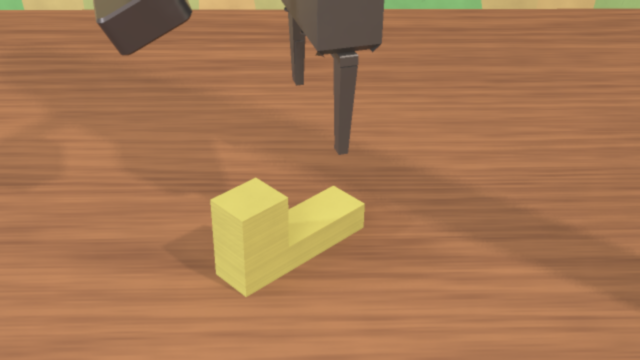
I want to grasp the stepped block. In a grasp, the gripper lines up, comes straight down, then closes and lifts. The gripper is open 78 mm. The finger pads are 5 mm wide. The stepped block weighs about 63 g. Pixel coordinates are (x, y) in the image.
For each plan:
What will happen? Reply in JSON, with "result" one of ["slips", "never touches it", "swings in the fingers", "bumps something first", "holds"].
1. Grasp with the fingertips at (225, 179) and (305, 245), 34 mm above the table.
{"result": "holds"}
